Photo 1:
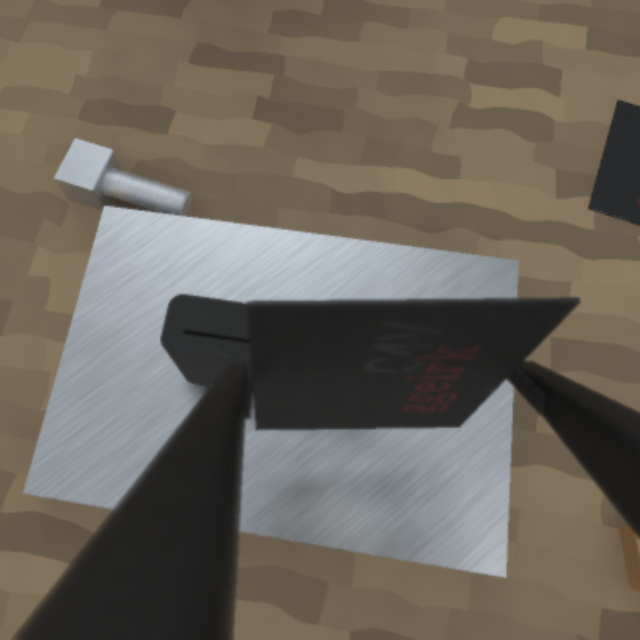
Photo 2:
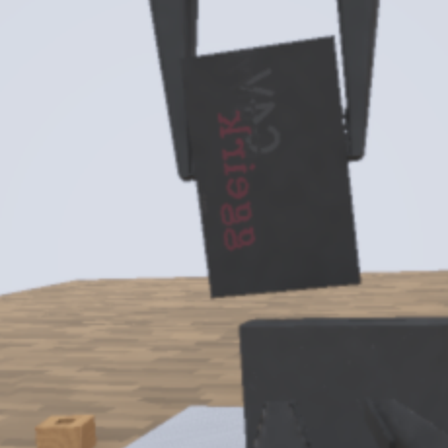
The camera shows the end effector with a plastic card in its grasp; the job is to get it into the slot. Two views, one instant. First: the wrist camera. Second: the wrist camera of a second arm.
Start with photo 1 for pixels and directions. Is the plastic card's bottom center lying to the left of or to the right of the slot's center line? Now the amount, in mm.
22.3 mm right

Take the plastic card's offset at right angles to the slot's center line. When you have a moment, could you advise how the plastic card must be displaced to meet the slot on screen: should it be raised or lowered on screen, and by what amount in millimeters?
Raised, 24.7 mm

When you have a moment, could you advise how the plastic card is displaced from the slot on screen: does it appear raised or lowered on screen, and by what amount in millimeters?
Lowered, 24.7 mm

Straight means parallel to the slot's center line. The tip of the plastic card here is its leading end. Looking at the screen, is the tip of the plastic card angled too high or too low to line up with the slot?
Too low

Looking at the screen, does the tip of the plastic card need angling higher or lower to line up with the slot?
Higher

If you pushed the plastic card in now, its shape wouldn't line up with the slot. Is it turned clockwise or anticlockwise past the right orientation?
It's turned anticlockwise past it.

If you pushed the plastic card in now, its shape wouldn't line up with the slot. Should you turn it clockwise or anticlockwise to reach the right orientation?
Turn it clockwise.

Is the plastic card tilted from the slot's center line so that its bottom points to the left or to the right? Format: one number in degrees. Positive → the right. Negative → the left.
-3.0

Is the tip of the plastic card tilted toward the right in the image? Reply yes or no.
no

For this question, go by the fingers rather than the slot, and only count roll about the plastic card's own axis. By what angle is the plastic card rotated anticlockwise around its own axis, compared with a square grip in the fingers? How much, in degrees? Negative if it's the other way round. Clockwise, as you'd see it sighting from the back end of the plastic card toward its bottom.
0.0

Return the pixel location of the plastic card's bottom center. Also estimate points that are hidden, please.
(357, 427)

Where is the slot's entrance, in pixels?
(275, 345)

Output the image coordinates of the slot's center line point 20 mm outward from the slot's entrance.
(271, 325)

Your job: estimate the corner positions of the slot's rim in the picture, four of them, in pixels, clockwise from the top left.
(187, 330), (365, 356), (365, 360), (186, 334)

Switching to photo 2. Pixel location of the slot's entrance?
(345, 320)

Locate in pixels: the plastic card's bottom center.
(285, 291)

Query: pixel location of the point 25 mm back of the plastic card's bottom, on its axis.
(276, 222)

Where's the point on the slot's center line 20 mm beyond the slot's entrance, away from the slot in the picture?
(342, 258)

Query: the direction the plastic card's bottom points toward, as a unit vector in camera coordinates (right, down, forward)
[0.13, 0.98, 0.12]

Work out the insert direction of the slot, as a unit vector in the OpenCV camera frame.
[0.06, 1.00, 0.06]

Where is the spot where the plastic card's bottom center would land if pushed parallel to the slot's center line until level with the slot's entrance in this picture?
(286, 312)

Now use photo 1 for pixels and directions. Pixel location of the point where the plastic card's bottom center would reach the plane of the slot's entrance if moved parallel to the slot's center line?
(356, 431)
